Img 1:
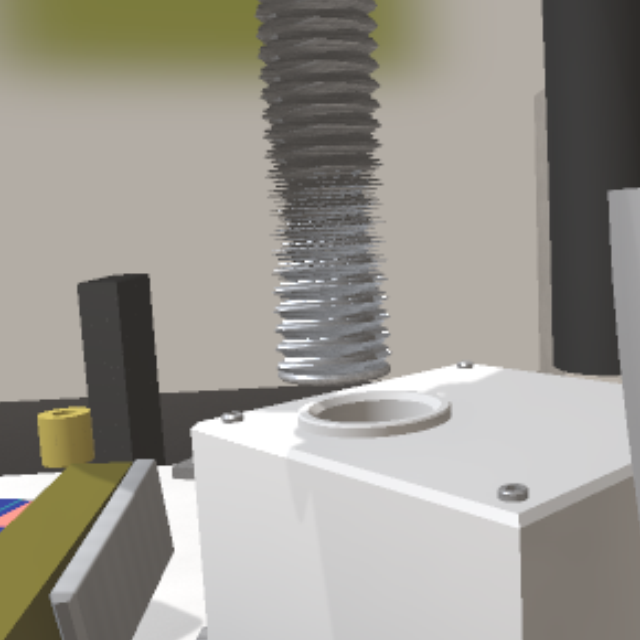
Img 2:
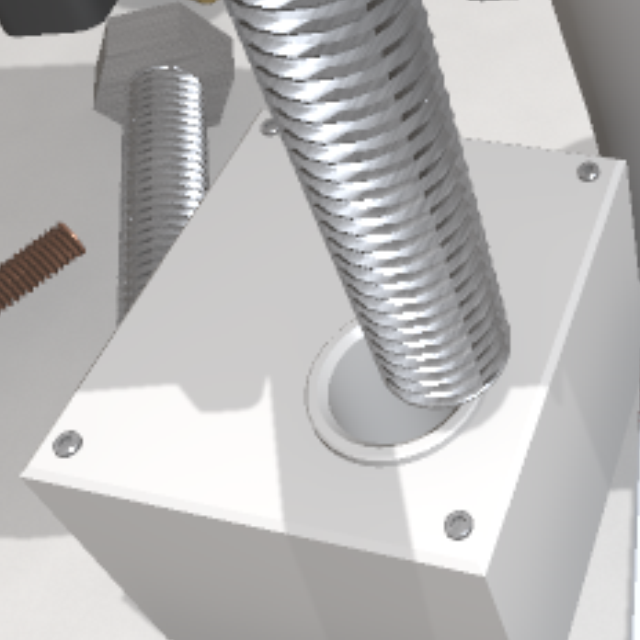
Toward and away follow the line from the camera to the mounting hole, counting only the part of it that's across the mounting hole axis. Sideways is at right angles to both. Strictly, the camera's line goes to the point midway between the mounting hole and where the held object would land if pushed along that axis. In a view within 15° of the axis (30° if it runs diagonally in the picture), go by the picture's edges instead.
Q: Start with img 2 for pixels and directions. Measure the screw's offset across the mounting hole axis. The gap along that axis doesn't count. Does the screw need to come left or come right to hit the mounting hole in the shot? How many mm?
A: Left, 8.0 mm

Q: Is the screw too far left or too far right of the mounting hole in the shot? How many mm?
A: Right, 8.0 mm

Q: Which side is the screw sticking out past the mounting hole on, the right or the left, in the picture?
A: right

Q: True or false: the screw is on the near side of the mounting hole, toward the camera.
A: True

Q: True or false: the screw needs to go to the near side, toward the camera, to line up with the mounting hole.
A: False
